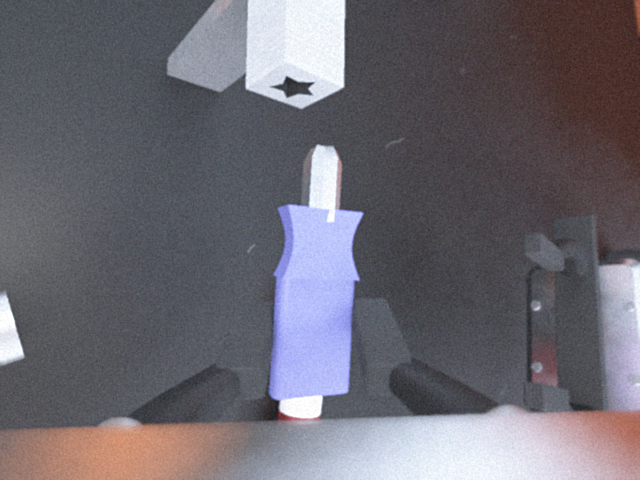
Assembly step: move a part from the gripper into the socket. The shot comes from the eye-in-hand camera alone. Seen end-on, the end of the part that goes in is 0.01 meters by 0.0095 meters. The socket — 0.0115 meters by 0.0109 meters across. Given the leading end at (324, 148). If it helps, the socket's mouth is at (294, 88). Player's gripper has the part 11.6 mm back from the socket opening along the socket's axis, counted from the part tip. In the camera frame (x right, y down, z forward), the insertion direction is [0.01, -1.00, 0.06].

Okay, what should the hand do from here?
Tilt the part's back end 3° right, pivoting on its leading end. Twist it 18° clockwise, as seen from its back end. Move the part 8 mm left and 9 mm closer to the camera. Then guide it straight in.
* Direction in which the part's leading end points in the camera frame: [0.06, -1.00, 0.03]
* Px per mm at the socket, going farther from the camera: 2.0
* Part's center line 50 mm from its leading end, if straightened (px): (321, 345)
